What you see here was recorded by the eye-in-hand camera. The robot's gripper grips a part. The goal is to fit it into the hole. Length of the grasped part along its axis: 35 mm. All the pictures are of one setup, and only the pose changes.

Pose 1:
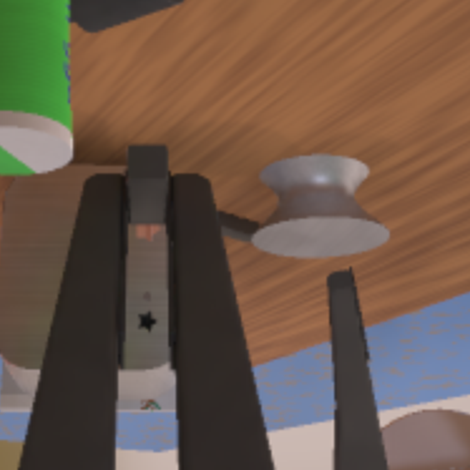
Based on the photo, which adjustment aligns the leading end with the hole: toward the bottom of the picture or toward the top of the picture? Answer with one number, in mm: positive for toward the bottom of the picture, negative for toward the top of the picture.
0.0
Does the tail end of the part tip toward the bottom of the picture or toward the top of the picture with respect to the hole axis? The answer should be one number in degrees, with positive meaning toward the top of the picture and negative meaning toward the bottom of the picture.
0
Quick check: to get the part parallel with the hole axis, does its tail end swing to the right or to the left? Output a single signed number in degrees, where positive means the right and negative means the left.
0
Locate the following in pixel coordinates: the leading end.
(147, 232)
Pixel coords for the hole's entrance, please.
(147, 321)
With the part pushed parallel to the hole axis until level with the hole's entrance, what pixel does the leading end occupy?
(147, 321)

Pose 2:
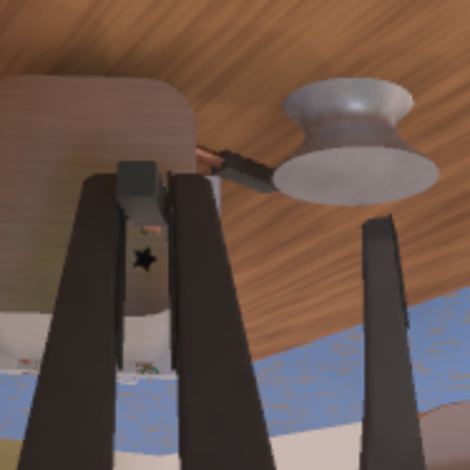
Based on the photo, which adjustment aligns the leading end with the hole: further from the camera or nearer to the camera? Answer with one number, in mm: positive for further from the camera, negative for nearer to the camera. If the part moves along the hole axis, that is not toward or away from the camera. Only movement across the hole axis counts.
-1.4
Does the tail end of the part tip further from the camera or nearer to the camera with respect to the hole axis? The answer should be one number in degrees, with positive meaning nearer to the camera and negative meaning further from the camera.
7
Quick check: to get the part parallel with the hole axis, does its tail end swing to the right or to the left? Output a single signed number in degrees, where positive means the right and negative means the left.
5
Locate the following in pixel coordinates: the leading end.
(155, 224)
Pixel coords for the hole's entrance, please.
(144, 258)
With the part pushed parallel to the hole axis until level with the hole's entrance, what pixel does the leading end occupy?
(155, 251)

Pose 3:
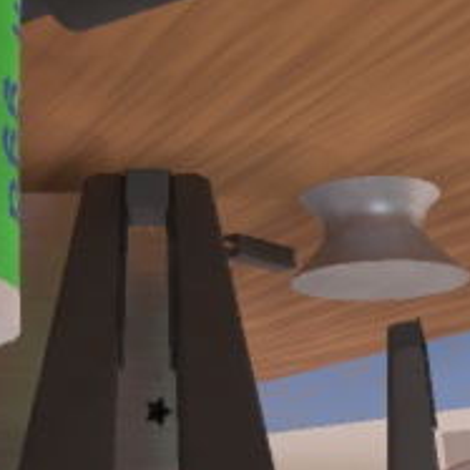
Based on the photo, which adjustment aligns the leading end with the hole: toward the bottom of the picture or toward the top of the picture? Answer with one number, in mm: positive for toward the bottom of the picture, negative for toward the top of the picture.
28.7
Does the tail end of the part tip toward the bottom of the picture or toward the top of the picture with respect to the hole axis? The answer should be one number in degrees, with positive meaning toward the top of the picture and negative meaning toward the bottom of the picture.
-7
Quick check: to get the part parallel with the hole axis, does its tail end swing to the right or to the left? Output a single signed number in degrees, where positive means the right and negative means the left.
0
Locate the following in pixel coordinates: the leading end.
(147, 220)
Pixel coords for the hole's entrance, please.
(157, 411)
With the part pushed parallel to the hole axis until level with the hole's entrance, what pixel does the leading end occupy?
(147, 239)

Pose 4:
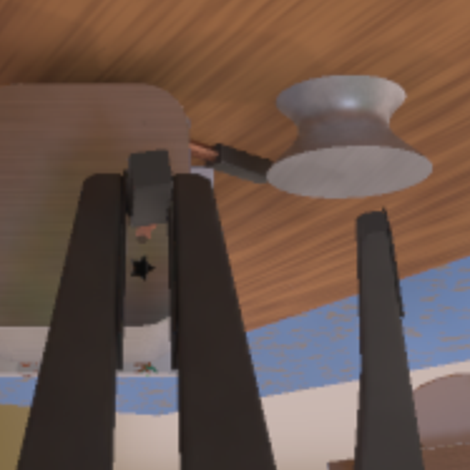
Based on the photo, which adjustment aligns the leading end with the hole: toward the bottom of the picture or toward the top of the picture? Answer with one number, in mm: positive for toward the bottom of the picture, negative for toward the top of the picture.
2.5
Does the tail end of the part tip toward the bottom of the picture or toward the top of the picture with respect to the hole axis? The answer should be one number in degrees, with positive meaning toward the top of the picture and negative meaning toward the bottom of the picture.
-1
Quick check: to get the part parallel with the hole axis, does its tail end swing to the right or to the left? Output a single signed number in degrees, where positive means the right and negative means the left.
-2
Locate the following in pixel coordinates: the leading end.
(144, 228)
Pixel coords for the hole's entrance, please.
(141, 268)
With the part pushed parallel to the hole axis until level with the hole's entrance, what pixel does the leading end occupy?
(144, 254)

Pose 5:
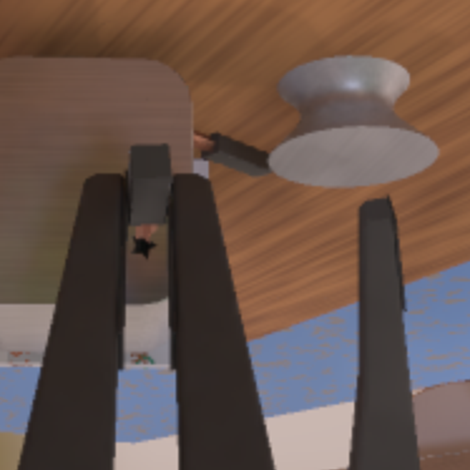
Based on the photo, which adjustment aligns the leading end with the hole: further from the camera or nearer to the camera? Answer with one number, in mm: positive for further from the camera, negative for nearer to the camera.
0.0
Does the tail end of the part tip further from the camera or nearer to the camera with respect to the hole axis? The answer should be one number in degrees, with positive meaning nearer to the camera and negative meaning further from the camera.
0
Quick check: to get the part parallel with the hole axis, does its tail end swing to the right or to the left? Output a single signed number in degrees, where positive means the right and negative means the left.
0
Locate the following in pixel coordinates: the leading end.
(144, 232)
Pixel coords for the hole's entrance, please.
(143, 245)
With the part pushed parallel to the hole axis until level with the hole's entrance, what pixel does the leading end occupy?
(143, 244)

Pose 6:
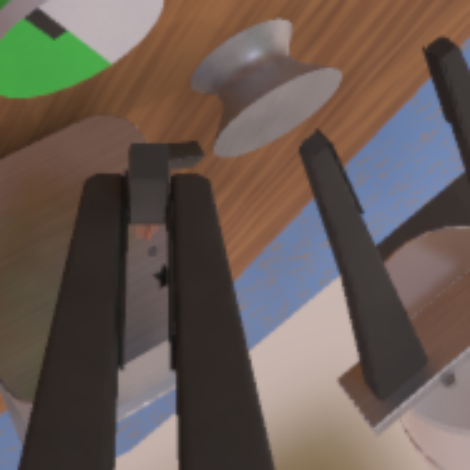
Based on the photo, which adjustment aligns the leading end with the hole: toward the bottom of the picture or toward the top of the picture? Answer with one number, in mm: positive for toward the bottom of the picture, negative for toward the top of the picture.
0.6
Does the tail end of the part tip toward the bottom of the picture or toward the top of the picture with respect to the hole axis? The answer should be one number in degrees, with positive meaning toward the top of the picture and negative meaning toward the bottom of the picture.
0
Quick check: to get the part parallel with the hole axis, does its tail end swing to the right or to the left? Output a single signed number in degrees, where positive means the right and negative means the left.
-1
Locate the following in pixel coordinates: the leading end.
(145, 232)
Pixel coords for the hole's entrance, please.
(165, 276)
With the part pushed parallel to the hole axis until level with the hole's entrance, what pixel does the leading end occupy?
(144, 273)
